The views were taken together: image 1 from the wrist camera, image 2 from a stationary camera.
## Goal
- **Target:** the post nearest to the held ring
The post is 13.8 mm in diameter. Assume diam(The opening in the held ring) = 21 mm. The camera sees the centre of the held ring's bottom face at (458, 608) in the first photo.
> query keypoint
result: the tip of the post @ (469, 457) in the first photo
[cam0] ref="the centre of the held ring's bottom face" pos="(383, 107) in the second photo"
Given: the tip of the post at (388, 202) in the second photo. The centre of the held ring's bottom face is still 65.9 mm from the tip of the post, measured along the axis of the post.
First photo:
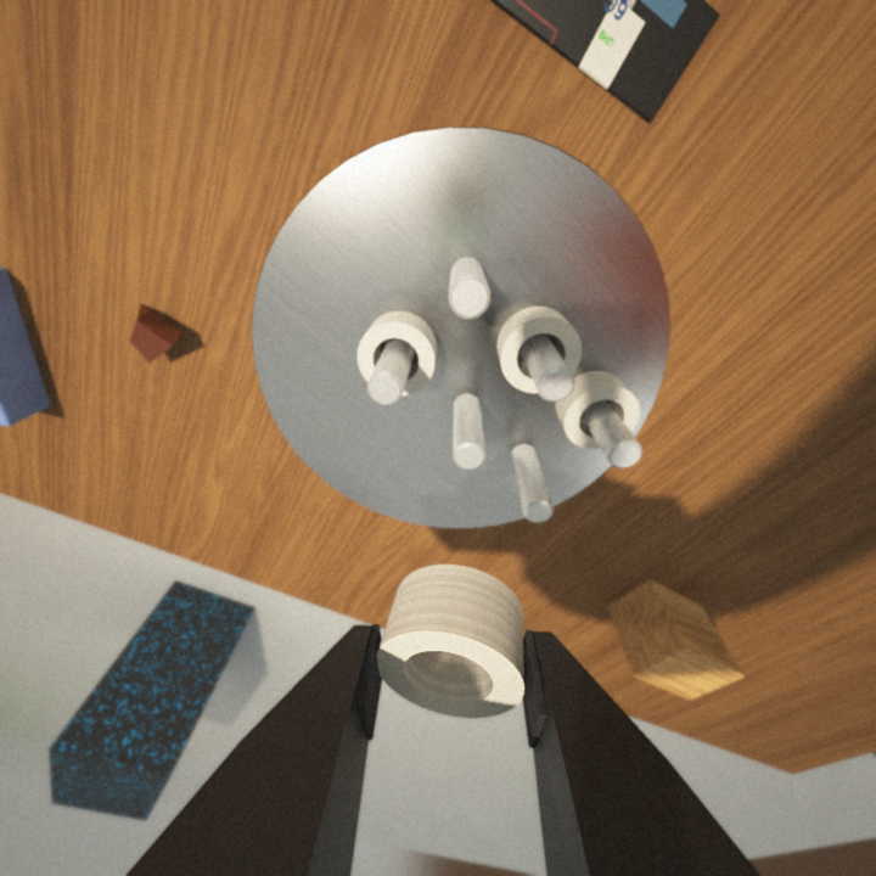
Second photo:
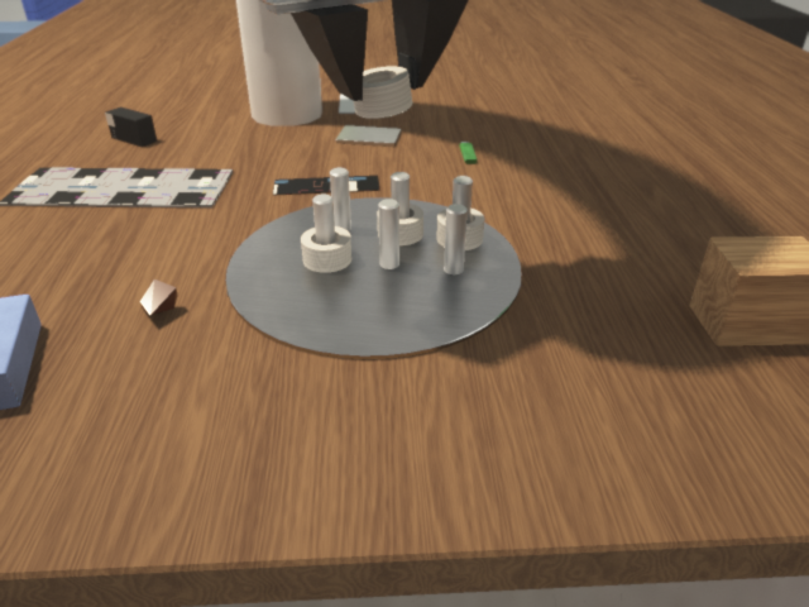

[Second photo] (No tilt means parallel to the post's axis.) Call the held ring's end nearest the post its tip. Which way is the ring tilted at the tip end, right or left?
Right
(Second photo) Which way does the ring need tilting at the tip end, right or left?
Left
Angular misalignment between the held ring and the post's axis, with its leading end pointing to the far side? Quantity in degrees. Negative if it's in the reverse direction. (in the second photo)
2
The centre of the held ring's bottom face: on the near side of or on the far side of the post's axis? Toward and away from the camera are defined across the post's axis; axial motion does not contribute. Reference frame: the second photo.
near side
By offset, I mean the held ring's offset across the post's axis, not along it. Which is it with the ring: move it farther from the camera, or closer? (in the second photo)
Move it farther from the camera, 5.6 mm.
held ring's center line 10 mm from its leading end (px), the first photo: (452, 643)
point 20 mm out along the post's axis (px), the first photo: (470, 489)
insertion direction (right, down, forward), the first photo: [0.04, -0.54, 0.84]
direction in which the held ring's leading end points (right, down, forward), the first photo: [0.18, -0.49, 0.85]
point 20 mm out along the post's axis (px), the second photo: (388, 174)
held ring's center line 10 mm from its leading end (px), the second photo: (381, 90)
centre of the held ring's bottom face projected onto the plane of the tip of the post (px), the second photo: (385, 206)
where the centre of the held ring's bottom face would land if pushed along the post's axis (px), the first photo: (457, 464)
